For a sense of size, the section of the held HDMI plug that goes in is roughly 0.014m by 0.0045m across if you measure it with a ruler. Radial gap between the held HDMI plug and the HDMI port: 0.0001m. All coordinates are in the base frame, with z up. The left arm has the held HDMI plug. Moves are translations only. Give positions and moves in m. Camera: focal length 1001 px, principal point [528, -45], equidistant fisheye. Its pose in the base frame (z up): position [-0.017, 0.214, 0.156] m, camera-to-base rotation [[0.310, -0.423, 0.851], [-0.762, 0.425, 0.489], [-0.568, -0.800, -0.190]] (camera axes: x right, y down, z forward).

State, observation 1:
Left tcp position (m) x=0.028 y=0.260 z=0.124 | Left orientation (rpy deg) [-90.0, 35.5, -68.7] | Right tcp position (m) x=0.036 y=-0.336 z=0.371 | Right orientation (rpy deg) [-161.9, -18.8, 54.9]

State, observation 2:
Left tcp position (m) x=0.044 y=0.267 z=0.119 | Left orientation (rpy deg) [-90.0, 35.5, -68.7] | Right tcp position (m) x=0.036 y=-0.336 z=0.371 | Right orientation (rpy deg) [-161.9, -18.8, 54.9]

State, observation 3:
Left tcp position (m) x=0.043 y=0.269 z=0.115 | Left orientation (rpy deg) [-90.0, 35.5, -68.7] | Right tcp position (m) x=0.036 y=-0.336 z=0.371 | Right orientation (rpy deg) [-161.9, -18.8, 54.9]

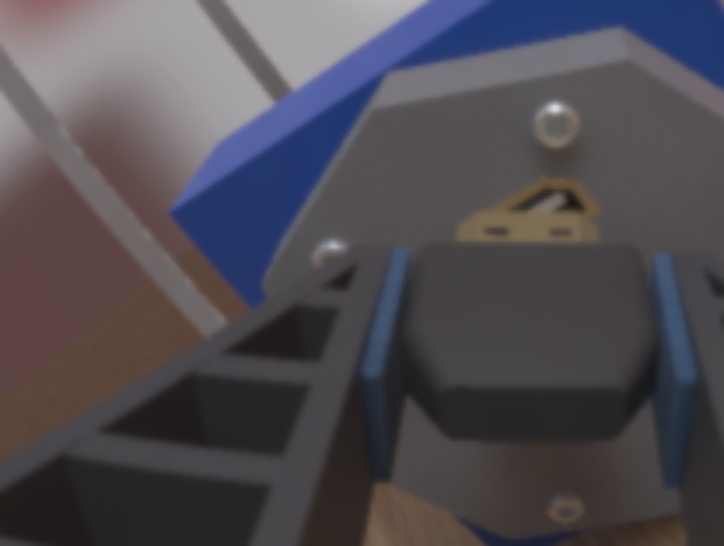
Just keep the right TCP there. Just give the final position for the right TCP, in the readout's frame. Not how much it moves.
x=0.036 y=-0.336 z=0.371
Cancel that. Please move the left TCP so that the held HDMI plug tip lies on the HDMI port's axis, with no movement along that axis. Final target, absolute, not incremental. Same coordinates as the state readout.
x=0.042 y=0.272 z=0.113
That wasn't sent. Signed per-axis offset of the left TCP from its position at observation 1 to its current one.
x=0.015 y=0.009 z=-0.009
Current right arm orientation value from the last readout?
[-161.9, -18.8, 54.9]
